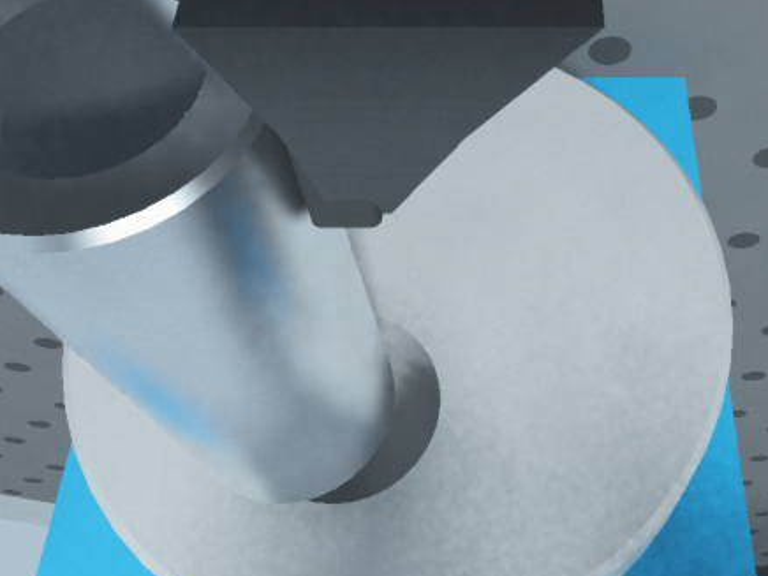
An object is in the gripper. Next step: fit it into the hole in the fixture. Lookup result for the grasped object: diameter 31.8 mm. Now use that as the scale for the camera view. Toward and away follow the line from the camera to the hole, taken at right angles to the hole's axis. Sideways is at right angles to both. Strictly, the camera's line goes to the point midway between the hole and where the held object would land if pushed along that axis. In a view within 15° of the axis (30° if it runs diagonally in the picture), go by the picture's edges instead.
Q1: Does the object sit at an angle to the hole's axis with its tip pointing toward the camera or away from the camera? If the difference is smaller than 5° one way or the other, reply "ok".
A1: ok
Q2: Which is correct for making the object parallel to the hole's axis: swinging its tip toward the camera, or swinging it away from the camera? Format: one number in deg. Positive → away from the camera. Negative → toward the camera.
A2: -1.3
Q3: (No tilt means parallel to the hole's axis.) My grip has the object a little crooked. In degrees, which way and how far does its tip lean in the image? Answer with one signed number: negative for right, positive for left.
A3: -1.7°
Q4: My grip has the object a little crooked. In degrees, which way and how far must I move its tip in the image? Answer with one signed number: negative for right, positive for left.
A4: 1.7°
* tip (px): [294, 398]
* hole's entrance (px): [343, 402]
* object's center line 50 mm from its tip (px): [203, 257]
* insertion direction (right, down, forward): [0.00, 0.58, 0.82]
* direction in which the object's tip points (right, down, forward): [0.02, 0.55, 0.84]
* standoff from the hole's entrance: 8.3 mm
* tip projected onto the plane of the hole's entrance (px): [303, 415]
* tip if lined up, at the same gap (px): [335, 384]
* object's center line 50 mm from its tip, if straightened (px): [212, 243]
